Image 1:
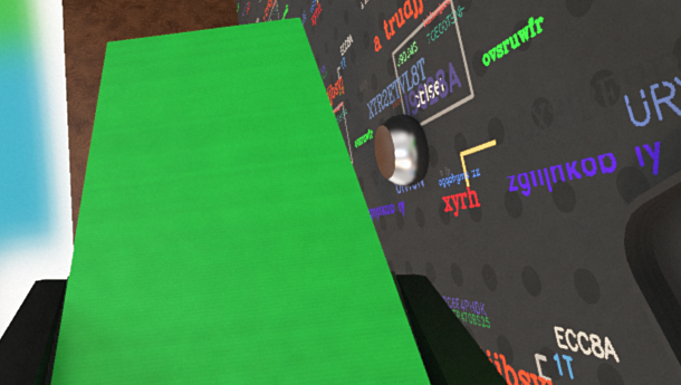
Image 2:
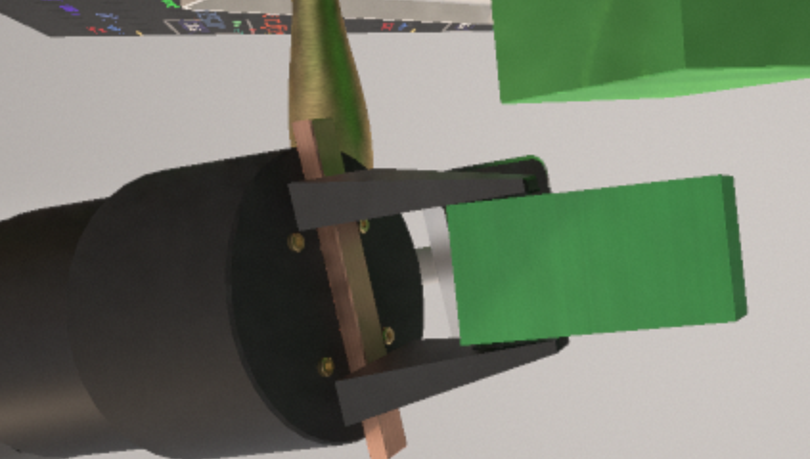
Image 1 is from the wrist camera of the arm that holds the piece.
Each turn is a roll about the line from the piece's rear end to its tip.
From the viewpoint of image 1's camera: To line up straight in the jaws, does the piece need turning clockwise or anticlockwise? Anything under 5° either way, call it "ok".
clockwise

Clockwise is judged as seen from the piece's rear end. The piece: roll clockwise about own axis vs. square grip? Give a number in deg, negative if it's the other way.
-8

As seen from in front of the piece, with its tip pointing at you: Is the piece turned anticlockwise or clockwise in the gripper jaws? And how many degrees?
clockwise, 8°

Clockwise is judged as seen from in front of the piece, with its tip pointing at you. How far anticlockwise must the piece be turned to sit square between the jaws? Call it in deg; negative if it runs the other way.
8
